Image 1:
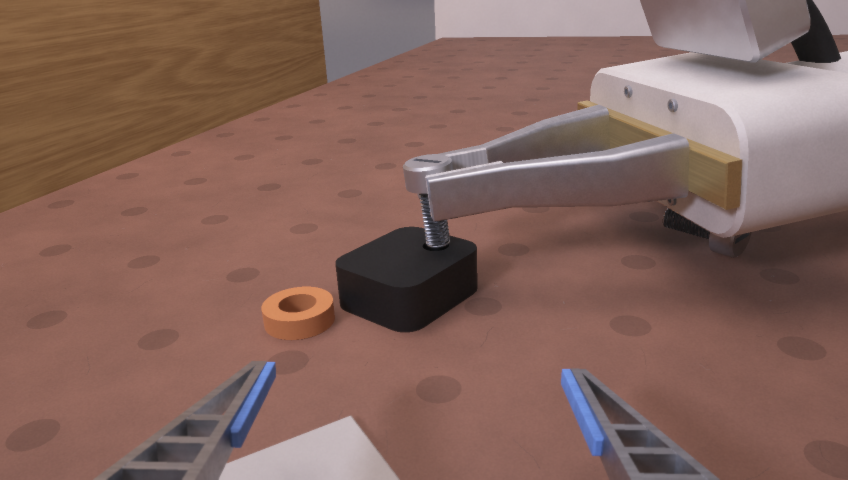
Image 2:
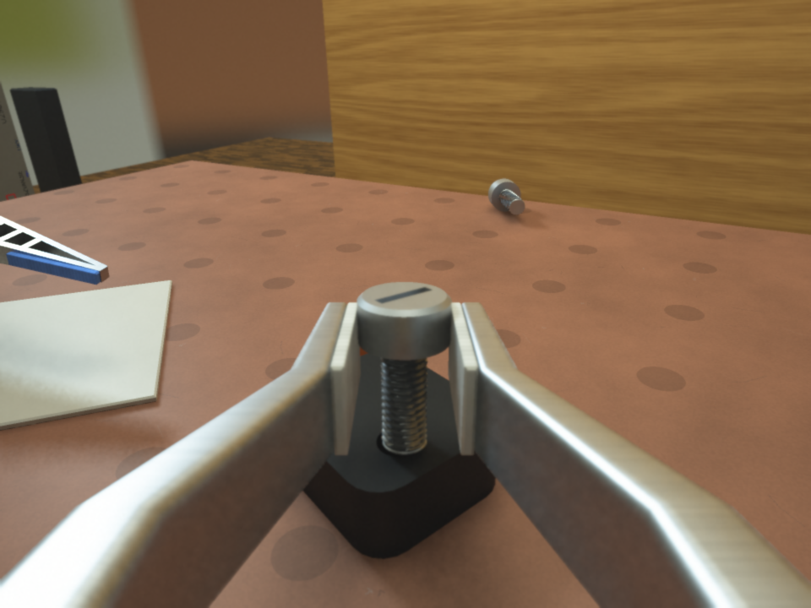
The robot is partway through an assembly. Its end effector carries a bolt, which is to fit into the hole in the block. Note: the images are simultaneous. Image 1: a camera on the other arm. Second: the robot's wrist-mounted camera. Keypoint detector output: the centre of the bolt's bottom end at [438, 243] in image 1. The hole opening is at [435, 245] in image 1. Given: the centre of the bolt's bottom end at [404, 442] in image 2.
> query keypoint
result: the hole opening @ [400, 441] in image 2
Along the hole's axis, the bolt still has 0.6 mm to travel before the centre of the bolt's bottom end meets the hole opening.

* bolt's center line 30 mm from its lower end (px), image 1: [428, 172]
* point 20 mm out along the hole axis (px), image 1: [433, 198]
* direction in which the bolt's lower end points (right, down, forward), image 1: [0.14, 0.91, 0.39]
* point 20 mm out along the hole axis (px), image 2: [397, 364]
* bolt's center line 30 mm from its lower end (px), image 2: [404, 316]
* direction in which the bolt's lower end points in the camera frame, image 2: [0.00, 0.94, 0.34]
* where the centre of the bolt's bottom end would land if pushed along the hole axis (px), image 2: [404, 444]
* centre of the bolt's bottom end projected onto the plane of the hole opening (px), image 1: [438, 244]
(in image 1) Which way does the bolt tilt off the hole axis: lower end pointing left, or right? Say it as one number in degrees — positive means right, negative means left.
+5
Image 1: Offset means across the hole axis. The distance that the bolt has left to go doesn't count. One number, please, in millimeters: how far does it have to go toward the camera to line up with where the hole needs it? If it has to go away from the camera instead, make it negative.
+1.2 mm
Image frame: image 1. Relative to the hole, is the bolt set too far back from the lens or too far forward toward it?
Too far back from the lens, 1.2 mm.
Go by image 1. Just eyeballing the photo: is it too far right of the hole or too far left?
It's too far right.
